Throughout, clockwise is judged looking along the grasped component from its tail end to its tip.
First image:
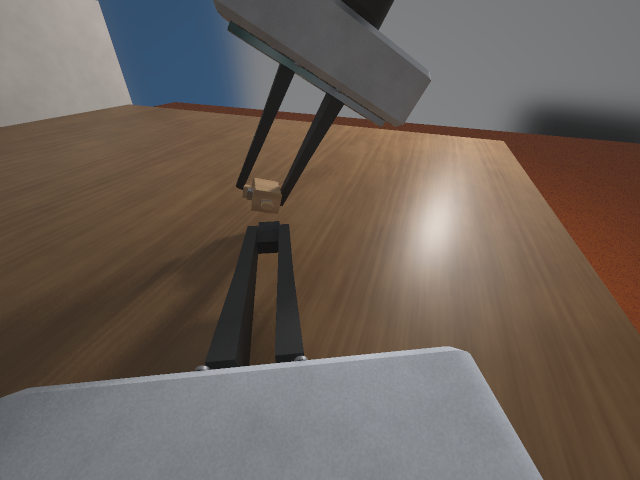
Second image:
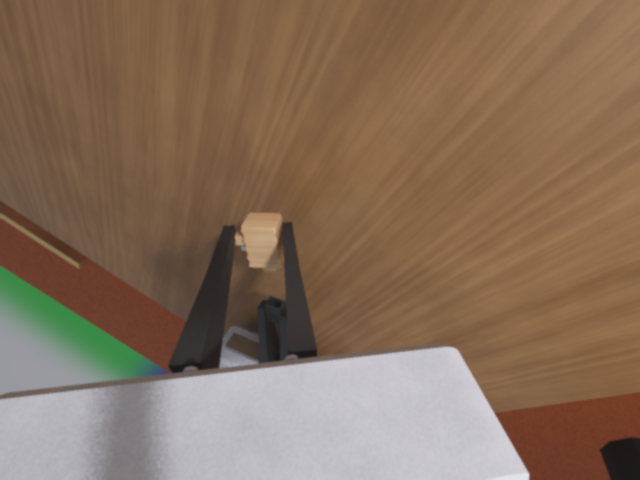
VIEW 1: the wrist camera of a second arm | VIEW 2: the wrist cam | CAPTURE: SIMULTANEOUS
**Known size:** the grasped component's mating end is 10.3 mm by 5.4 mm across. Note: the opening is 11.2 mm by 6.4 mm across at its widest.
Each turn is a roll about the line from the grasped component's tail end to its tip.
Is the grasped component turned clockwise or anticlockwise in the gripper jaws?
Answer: clockwise
